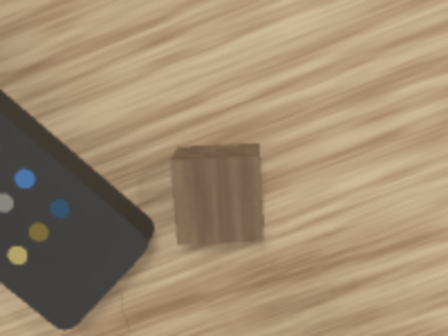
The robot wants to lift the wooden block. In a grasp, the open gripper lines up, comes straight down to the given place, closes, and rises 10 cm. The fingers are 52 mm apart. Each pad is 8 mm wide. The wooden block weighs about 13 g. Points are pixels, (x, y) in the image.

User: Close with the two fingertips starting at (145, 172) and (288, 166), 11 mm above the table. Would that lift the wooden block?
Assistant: Yes.
